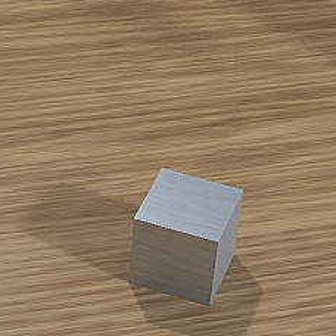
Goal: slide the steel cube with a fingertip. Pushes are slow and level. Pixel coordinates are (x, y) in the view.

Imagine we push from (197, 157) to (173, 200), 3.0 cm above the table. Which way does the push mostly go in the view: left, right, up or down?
down

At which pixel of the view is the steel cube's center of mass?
(185, 236)

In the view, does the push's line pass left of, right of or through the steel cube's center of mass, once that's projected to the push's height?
Left of it

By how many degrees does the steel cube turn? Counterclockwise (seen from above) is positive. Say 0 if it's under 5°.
21
